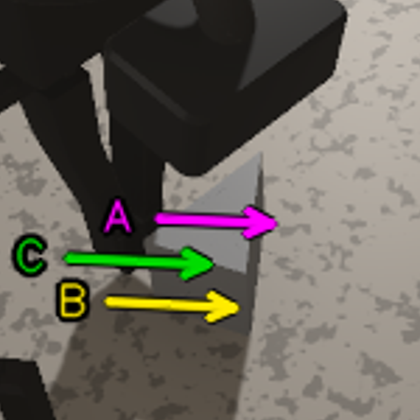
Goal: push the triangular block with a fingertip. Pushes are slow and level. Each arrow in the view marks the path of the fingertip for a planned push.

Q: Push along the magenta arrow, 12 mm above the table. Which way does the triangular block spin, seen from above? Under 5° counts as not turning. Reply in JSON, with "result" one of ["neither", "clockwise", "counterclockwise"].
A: {"result": "clockwise"}
